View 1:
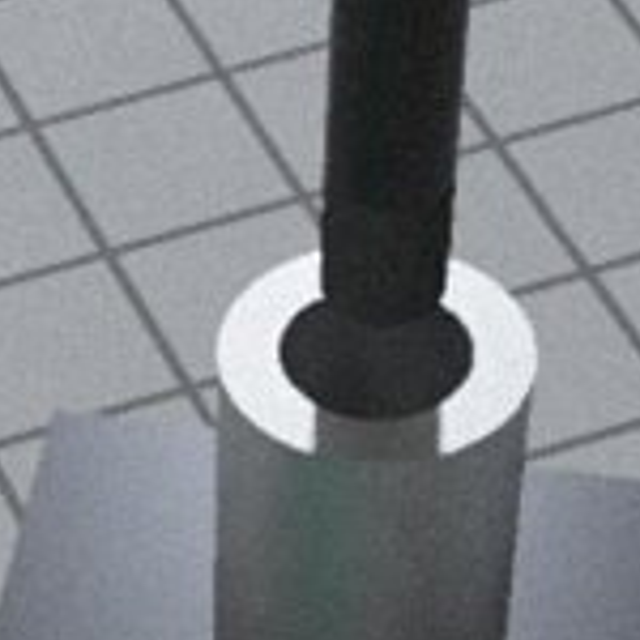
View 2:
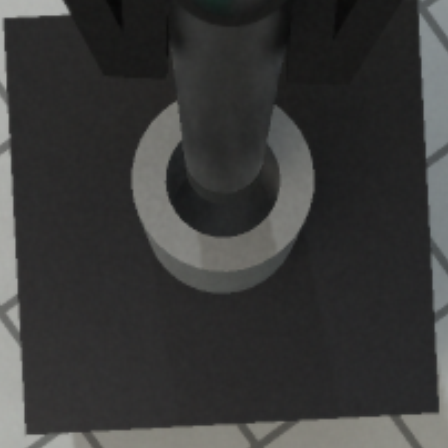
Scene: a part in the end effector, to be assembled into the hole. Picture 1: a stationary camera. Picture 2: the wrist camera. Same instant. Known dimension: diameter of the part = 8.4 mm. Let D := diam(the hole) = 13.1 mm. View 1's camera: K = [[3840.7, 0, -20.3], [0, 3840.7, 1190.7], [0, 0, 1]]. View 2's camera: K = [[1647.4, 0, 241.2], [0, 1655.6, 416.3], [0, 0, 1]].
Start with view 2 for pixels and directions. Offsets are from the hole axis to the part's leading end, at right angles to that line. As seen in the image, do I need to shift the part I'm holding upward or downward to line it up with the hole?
downward

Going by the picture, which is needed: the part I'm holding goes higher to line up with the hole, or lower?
lower

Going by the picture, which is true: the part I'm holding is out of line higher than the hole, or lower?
higher
